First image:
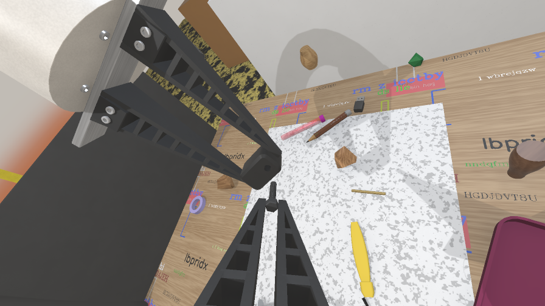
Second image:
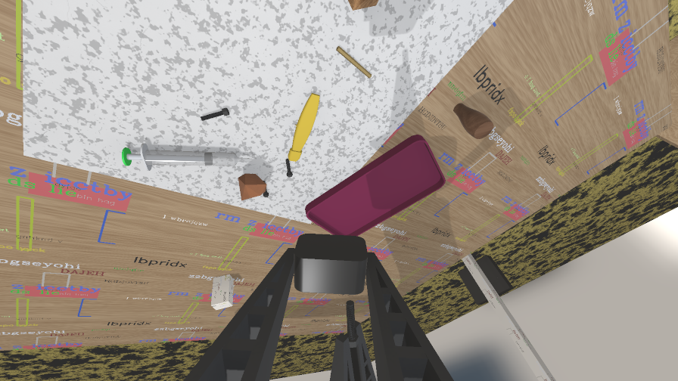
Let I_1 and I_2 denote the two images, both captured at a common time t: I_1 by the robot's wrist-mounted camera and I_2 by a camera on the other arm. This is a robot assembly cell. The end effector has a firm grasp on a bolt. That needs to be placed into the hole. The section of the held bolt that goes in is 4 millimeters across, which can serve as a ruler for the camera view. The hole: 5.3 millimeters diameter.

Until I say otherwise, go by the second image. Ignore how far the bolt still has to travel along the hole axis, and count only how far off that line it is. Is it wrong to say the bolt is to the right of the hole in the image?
No
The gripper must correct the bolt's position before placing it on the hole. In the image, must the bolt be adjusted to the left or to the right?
To the left
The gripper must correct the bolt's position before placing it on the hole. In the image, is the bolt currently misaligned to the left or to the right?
To the right
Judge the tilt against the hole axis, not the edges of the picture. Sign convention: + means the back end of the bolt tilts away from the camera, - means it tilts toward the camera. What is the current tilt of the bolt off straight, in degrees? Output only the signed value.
-4
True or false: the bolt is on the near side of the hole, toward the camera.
False
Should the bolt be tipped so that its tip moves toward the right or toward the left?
Its tip should move toward the right.
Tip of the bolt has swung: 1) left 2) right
1
